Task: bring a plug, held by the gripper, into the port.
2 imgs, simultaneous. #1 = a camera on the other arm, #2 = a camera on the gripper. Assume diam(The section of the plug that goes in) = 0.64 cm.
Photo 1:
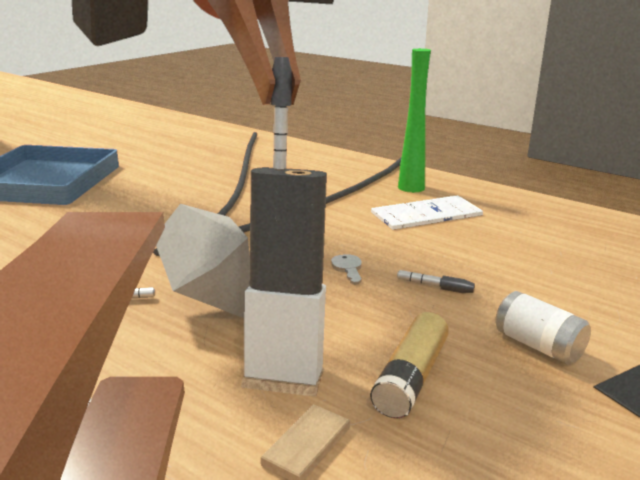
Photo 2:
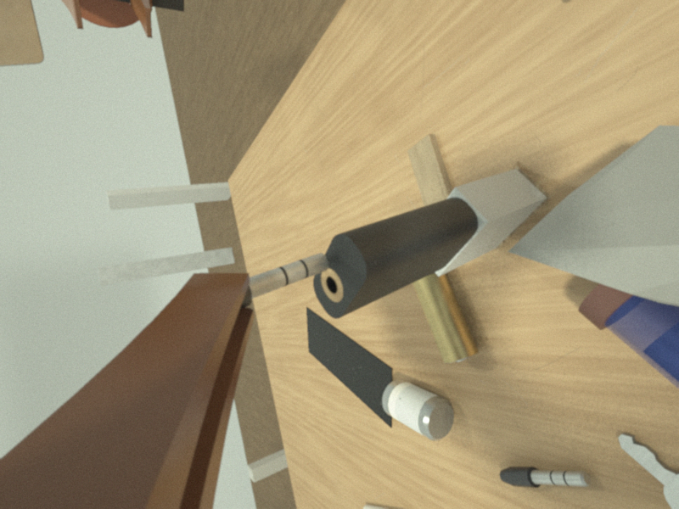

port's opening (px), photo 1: (298, 172)
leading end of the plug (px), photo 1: (279, 169)
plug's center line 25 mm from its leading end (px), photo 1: (280, 116)
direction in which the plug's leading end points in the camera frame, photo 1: [-0.04, 0.96, 0.28]
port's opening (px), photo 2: (331, 285)
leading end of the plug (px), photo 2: (325, 260)
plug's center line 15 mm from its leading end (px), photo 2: (287, 274)
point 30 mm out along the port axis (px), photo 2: (254, 317)
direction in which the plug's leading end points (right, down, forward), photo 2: [0.78, -0.28, 0.56]
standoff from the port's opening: 2 mm
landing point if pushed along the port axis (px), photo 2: (329, 259)
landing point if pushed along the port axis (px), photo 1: (279, 173)
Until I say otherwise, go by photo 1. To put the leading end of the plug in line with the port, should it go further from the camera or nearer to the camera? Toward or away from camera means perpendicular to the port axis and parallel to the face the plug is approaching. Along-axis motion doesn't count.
further
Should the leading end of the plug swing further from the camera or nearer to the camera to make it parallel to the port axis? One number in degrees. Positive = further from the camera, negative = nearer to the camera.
0.0
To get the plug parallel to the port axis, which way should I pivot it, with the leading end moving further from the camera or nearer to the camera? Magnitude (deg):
0.0°
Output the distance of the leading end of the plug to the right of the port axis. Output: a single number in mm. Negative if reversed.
-9
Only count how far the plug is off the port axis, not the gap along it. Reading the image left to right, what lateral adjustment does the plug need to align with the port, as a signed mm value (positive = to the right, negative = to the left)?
+9 mm
